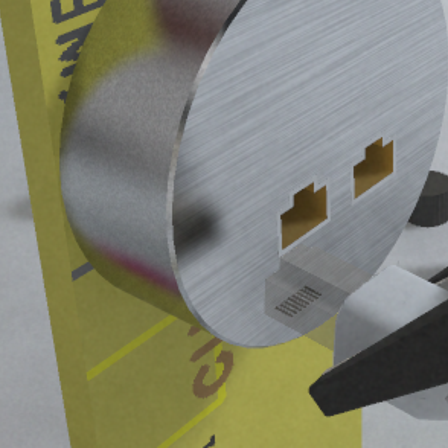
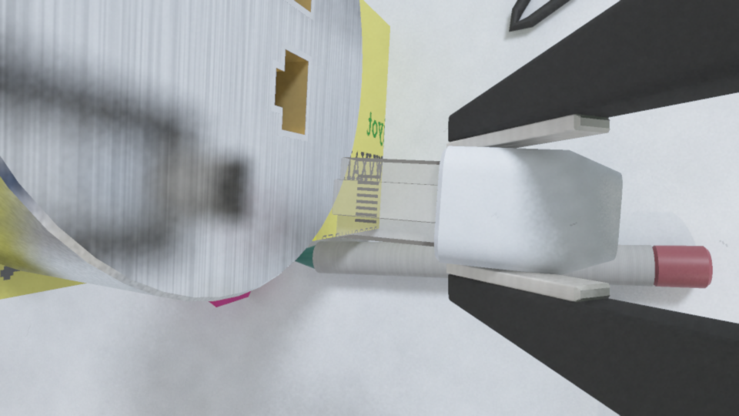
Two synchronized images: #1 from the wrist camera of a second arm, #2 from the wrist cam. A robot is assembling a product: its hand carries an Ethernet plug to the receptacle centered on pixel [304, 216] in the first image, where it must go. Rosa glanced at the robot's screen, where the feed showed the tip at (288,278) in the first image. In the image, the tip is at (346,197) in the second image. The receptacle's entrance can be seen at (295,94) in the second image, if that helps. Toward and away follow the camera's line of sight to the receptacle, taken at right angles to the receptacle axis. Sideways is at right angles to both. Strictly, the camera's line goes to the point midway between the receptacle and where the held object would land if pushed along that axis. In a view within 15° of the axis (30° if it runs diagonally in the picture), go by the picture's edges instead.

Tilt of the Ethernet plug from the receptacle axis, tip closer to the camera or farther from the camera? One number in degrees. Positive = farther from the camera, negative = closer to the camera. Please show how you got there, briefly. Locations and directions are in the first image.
If it were straight, the Ethernet plug would be seen about 57° from end-on
It's seen about 59° from end-on
Its back end leans 59 - 57 = 2° farther from the camera, so its tip points closer to the camera
Final answer: -2
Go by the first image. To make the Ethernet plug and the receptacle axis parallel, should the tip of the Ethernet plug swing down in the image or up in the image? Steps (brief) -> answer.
Tip at (288,278)
10 mm back along its center line: (338,304)
If it were straight, that would be at (338,300)
The difference has a component of 3.5 px down in the image
At about 6.66 px/mm, that's 3.5 / 6.66 = 0.5 mm
Its back end leans asin(0.5 / 10) = 3° that way, so its tip points up in the image
Final answer: down
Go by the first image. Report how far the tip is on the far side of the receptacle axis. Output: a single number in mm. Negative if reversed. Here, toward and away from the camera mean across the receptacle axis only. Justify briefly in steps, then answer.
The first image: tip at (288,278), receptacle at (304,216)
The second image: tip at (346,197), receptacle at (295,94)
Let g be the gap along the axis, d the offset away from the first image's camera, and s the offset downward in the first image
s ≈ 10.3 mm
In the first image it looks 1.5 mm out along the axis: 0.83 g + 0.55 d - 0.02 s = 1.5
In the second image it looks 15.3 mm across the axis (down is positive): -0.59 d + 0.81 s = 15.3
Solving: g = 9.9 mm, d = -11.8 mm
Final answer: -11.8
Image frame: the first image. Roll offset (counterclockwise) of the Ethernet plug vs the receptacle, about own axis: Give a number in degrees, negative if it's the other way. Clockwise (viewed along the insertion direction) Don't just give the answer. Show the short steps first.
Across its tip, its midline runs from (287,301) to (289,255)
Matched to the receptacle, that would run from (288,300) to (288,256)
So it's rolled about 2° clockwise
Final answer: -2
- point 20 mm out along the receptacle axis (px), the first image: (398,255)
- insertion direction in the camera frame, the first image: [-0.84, -0.26, 0.48]
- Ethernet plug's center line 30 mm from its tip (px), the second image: (558,212)
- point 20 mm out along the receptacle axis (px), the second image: (417,91)
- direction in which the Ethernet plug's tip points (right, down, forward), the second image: [-0.95, -0.07, 0.31]
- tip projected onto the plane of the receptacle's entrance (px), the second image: (289,193)
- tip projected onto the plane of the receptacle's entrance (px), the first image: (241,257)
